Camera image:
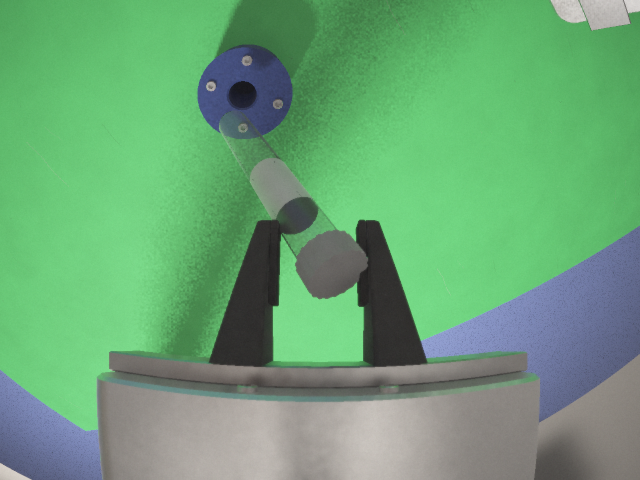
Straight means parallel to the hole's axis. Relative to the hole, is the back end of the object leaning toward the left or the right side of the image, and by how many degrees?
Toward the right side, 17 degrees
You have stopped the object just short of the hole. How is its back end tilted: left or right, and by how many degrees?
Right, 17°
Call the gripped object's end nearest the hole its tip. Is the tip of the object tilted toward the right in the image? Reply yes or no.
no
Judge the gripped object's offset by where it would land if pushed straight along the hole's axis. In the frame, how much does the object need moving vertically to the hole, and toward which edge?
8.0 mm, toward the top edge
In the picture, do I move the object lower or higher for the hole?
Move it higher in the picture.
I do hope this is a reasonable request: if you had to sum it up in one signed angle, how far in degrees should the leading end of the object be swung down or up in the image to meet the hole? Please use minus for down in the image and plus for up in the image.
-9°
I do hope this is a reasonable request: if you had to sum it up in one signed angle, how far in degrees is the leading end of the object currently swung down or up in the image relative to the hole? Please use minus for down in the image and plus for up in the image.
+9°
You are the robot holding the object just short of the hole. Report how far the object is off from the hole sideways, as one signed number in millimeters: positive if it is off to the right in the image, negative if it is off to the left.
-4.3 mm
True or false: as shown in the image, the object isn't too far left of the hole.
False
